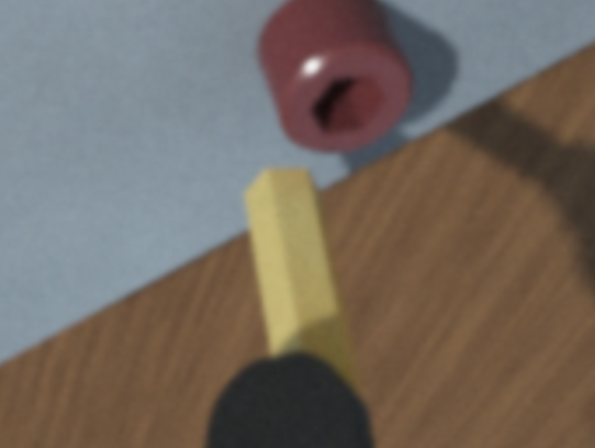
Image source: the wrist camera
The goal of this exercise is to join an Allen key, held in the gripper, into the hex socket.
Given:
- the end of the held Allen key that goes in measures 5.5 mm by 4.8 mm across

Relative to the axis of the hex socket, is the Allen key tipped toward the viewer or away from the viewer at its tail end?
toward
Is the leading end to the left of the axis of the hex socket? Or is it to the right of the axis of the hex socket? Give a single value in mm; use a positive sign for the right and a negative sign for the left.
-6.4
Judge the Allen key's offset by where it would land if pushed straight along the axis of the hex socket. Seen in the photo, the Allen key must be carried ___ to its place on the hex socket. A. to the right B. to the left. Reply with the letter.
A
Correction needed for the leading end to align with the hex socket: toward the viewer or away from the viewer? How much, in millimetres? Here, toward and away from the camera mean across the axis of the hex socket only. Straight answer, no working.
1.5 mm toward
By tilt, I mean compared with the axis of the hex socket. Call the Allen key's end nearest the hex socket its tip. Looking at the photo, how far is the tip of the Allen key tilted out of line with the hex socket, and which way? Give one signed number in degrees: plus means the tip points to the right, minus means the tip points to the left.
6°
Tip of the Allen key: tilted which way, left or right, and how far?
6° to the right
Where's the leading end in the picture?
[281, 188]
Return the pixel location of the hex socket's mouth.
[348, 105]
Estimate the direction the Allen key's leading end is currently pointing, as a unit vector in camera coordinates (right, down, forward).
[-0.14, -0.86, 0.49]
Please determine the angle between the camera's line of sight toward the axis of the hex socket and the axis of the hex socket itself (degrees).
47
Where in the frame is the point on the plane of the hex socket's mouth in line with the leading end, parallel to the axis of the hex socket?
[269, 153]
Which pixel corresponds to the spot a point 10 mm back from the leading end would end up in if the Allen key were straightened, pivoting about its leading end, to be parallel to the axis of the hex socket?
[319, 298]
